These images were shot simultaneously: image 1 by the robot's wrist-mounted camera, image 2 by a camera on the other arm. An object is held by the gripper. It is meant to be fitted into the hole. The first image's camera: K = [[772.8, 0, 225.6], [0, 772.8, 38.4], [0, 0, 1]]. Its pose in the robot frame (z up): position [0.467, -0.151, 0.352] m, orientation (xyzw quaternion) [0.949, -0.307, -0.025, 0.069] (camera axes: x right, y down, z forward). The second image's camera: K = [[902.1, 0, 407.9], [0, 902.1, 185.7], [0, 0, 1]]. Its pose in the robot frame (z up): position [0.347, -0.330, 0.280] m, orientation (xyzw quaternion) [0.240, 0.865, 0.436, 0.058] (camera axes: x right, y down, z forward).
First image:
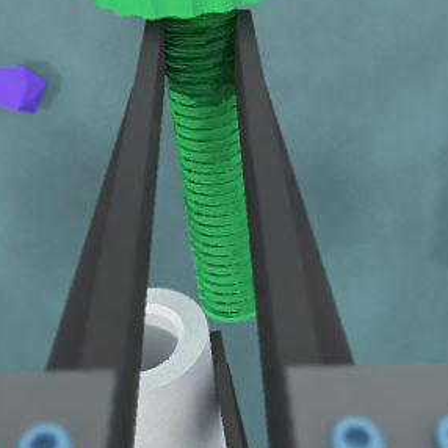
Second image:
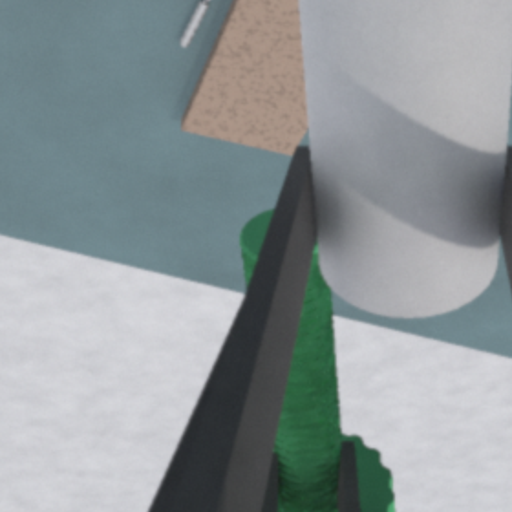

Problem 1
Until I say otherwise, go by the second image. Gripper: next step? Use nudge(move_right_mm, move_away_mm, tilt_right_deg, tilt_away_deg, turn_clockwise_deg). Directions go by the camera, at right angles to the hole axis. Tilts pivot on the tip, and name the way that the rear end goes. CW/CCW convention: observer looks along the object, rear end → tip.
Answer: nudge(21.6, -8.1, 0, 0, 0)
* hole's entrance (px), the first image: [138, 336]
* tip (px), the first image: [234, 298]
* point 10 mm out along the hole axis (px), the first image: [131, 301]
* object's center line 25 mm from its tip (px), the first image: [222, 209]
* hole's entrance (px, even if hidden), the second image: [408, 254]
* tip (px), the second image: [283, 232]
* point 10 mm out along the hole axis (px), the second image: [408, 296]
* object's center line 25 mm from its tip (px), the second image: [293, 331]
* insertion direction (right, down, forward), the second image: [0.00, -0.80, -0.60]
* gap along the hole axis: 0.1 mm
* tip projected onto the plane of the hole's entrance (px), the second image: [282, 231]
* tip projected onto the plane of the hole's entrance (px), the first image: [234, 299]
